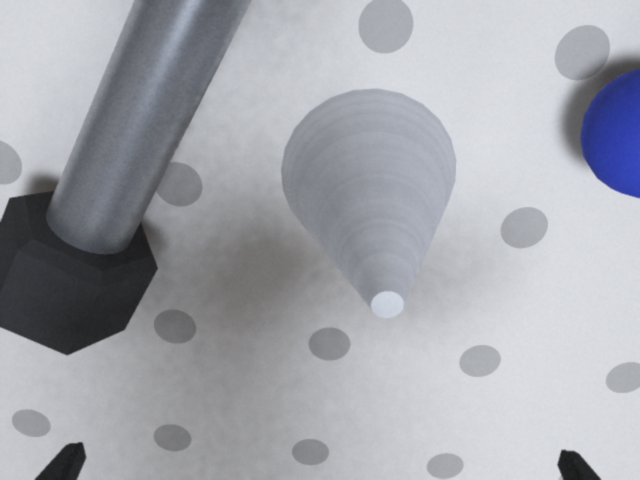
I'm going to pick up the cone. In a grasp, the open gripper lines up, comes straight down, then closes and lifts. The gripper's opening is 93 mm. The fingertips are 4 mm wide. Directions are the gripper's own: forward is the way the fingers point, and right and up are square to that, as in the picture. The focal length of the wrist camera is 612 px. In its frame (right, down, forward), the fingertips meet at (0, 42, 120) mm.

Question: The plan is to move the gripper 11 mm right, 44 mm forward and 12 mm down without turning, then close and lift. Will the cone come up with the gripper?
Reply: No.

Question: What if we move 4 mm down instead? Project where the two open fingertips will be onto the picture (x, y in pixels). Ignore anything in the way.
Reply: (89, 464) and (554, 472)
